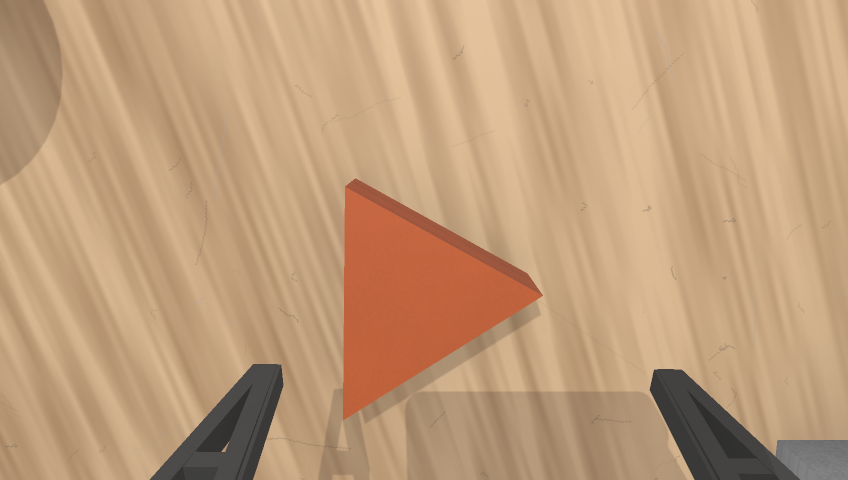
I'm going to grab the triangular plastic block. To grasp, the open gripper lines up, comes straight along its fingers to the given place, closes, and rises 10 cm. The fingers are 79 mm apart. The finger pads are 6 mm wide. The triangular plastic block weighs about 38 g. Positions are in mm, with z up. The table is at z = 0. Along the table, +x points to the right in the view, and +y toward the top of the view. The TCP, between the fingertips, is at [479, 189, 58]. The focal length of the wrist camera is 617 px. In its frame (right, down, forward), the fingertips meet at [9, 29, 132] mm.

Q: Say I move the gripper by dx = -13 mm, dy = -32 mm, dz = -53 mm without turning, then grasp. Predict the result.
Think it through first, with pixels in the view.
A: Open fingertips: [283, 402] and [539, 406]
Their height above the table: 5 mm
Way in: clear.
Between the pads: nothing. They close 2 mm to the side of it.
Answer: The fingers miss it, and close on air.
